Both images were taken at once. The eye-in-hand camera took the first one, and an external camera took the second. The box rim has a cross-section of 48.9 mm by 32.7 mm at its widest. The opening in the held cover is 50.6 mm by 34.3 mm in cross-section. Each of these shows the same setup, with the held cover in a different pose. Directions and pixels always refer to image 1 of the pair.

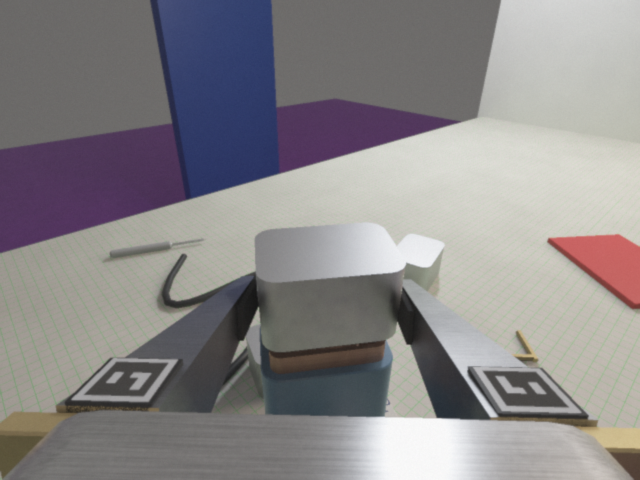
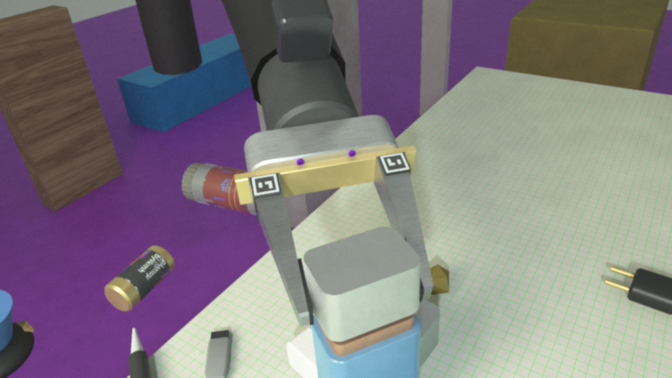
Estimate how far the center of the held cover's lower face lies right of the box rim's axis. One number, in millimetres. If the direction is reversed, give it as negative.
1
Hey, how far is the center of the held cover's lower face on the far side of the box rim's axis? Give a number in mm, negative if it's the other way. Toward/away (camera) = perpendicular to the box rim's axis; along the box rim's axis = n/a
0
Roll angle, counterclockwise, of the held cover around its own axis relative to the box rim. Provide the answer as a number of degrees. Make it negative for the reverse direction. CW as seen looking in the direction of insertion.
0
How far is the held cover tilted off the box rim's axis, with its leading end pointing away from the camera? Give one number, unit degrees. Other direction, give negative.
0
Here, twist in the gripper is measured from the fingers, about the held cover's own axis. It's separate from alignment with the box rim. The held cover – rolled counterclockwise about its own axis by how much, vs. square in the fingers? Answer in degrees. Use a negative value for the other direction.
11
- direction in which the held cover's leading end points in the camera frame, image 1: [-0.01, 0.87, 0.50]

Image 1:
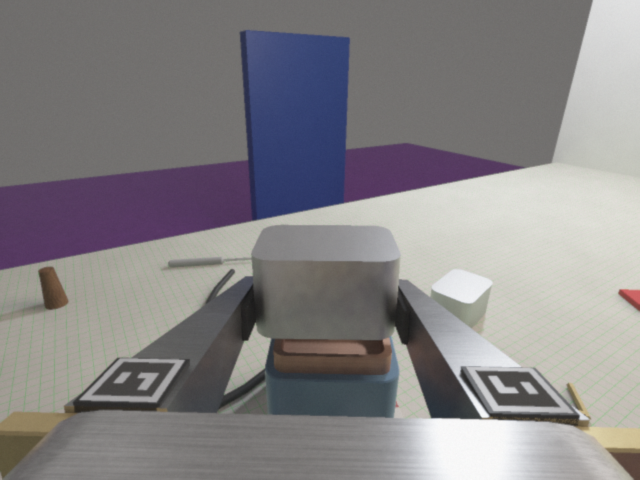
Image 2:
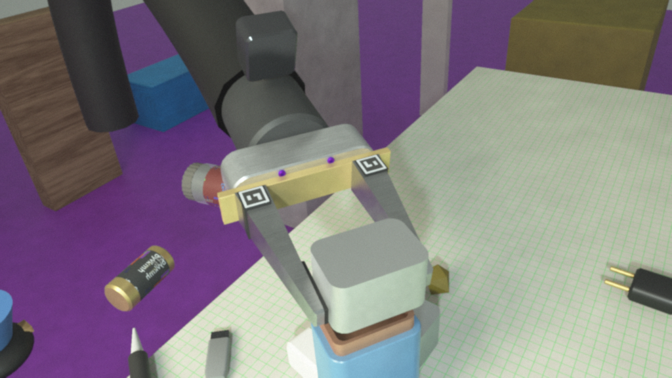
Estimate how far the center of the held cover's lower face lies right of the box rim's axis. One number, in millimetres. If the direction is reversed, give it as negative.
-3
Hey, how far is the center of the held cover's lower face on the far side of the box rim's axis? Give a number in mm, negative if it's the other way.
-1
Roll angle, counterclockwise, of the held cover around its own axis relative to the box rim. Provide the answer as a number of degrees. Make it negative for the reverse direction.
0
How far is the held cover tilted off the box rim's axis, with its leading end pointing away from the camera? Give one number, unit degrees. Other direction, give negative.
-2
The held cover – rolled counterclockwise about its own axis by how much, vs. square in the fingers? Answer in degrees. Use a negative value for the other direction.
0
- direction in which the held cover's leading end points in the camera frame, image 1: [0.00, 0.93, 0.36]
